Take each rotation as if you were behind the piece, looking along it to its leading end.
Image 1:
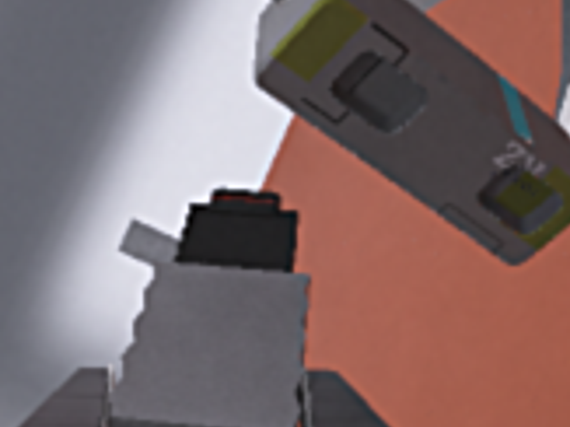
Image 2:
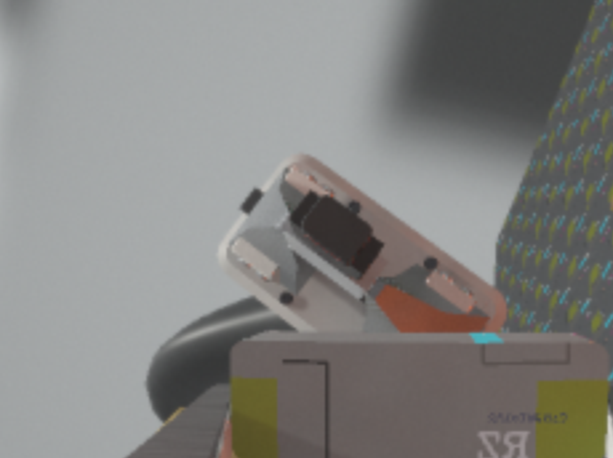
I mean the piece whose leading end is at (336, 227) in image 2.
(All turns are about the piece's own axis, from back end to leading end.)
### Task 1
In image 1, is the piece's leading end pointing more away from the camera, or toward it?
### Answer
away
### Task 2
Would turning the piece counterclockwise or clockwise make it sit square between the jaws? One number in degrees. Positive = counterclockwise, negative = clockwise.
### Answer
0.7
